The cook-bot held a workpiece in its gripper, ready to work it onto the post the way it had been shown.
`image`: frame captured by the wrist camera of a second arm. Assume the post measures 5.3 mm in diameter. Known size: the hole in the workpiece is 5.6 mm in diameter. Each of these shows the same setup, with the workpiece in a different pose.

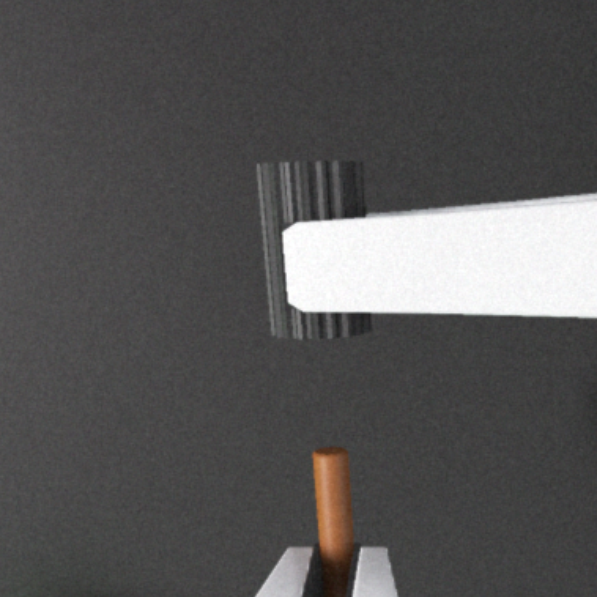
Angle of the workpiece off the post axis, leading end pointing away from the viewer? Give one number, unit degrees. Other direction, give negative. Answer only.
0.0

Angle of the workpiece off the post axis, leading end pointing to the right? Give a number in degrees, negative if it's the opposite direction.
0.0

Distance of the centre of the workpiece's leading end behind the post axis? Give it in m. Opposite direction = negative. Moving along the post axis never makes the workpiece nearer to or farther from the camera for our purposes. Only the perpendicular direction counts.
0.000
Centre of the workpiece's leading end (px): [322, 332]
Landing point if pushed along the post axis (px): [330, 450]

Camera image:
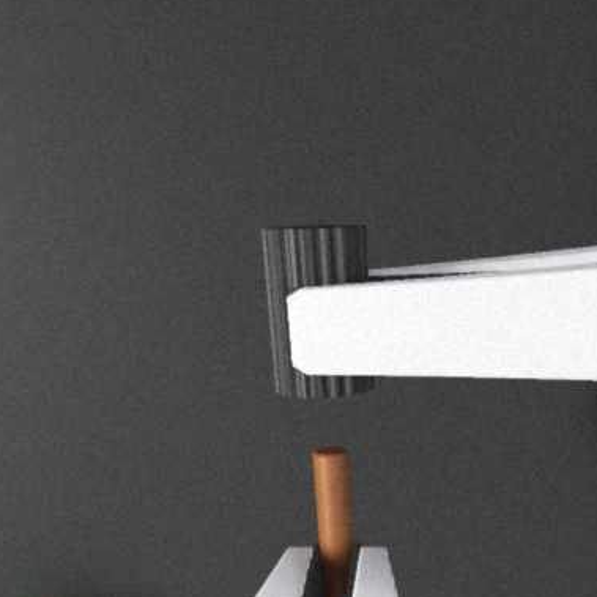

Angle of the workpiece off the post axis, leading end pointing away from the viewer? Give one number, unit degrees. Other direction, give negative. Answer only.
0.0

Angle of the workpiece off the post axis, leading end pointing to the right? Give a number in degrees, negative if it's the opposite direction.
0.0

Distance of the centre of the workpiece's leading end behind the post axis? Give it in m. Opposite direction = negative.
0.000
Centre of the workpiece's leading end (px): [325, 388]
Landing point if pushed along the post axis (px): [329, 450]

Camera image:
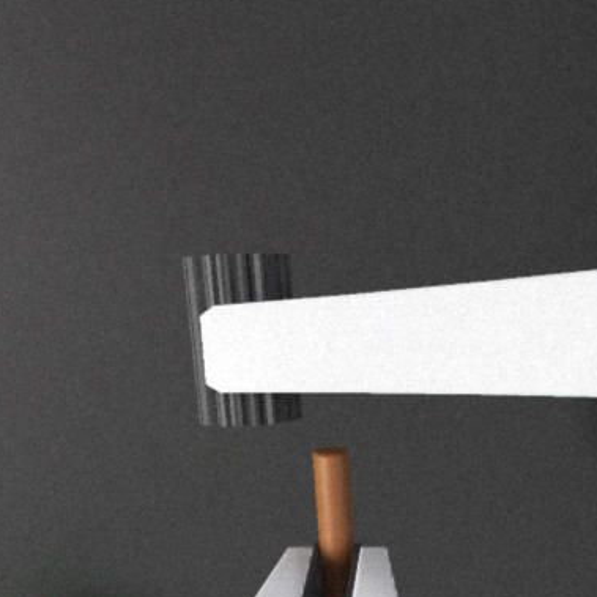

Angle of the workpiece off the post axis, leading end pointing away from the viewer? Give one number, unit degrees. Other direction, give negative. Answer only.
-5.6

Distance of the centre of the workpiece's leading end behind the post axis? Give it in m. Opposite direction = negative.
-0.003
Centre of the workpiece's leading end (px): [251, 419]
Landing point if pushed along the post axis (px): [255, 460]

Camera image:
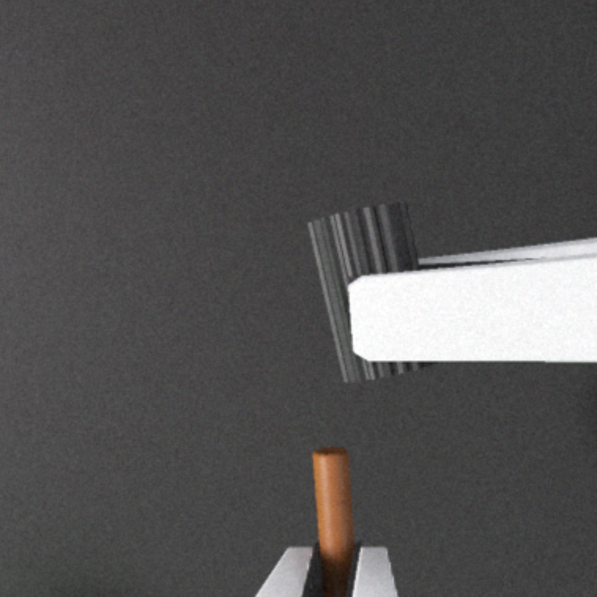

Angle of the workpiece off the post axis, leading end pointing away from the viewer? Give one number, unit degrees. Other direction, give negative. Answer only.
-5.4

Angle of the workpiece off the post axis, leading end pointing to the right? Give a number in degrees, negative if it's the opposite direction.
9.5

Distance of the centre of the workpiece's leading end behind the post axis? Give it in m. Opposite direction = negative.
0.001
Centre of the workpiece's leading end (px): [391, 371]
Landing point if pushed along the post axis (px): [394, 446]

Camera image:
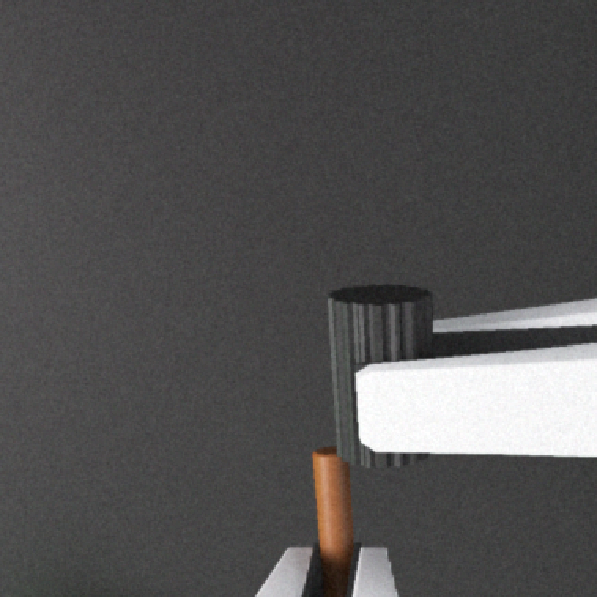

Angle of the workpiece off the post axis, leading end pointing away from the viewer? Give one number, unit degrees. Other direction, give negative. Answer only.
5.5

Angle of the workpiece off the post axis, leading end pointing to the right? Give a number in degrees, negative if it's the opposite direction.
-0.4

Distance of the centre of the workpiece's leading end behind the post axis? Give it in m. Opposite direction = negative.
-0.005
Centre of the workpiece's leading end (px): [385, 450]
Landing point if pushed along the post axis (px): [385, 455]

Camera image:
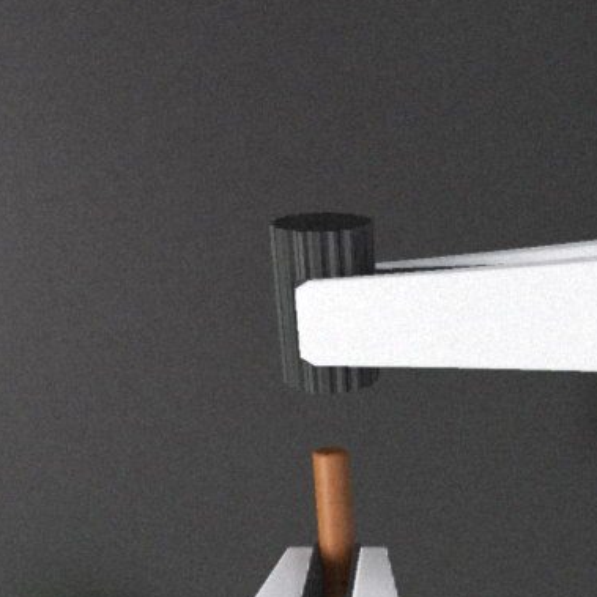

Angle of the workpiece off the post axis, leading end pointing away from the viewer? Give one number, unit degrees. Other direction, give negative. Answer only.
9.1

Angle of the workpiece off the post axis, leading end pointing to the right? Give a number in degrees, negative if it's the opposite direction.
-0.1

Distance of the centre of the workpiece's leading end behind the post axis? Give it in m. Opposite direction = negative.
0.004
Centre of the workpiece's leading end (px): [331, 377]
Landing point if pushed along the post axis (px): [336, 444]

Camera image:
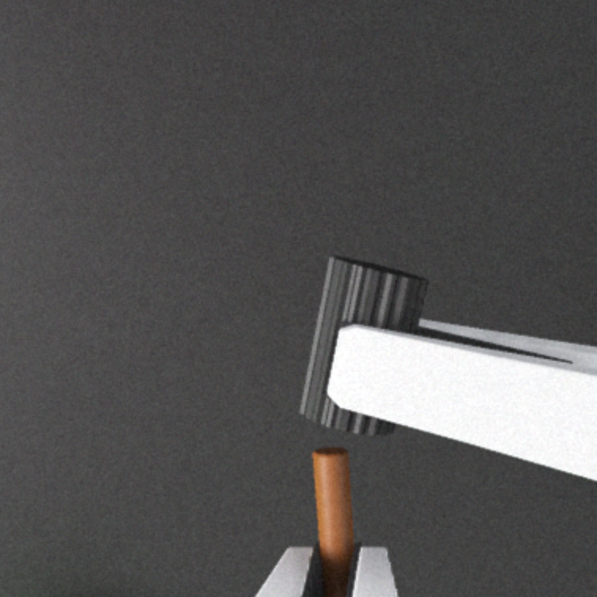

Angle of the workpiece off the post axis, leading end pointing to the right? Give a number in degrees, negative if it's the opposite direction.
-15.2
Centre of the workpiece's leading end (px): [346, 420]
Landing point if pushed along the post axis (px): [348, 449]

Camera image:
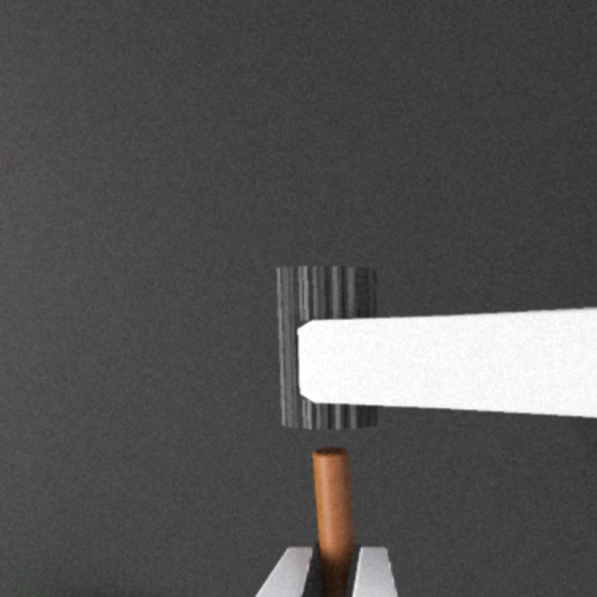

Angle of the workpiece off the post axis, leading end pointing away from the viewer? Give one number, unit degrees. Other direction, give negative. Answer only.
-6.8

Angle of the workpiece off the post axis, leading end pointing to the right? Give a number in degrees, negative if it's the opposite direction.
-2.7

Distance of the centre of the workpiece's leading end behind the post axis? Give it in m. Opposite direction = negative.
0.001
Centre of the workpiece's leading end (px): [330, 424]
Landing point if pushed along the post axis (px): [331, 448]
